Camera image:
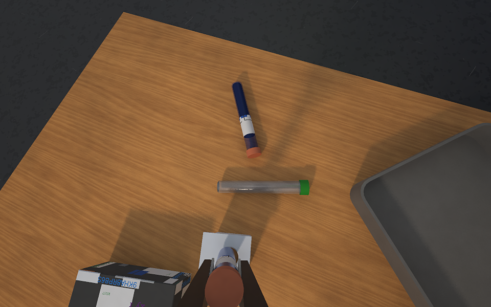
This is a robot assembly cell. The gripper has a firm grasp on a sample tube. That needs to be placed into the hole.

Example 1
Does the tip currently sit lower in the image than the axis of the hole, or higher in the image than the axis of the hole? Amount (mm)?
Higher, 2 mm
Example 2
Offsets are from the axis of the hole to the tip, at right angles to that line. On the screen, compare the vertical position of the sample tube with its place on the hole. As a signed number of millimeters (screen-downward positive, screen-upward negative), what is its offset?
-2 mm
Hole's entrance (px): (229, 257)
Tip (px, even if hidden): (226, 255)
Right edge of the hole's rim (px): (238, 257)
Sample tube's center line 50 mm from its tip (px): (225, 269)
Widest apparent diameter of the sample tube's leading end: 16 px
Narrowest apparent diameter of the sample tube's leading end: 15 px
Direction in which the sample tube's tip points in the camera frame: [-0.08, 0.30, 0.95]
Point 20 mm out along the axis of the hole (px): (224, 262)
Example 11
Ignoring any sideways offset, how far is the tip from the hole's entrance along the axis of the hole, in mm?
Unclear from nearly end-on: about 0 to 16 mm. A side view would help.
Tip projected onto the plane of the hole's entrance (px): (227, 254)
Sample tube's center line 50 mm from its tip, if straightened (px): (210, 270)
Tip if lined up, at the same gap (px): (228, 258)
